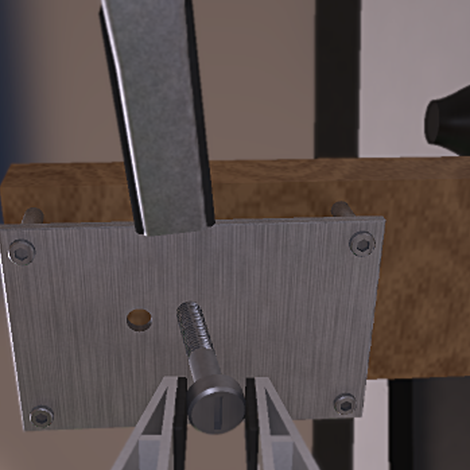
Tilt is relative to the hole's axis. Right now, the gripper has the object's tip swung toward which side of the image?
Left

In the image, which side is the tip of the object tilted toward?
Left

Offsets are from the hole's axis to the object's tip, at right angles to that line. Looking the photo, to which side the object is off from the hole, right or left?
Right

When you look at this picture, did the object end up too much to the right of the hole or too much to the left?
right

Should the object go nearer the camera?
No

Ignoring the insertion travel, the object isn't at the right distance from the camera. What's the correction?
Move it farther from the camera.

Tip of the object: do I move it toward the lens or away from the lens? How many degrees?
Away from the lens, 4°
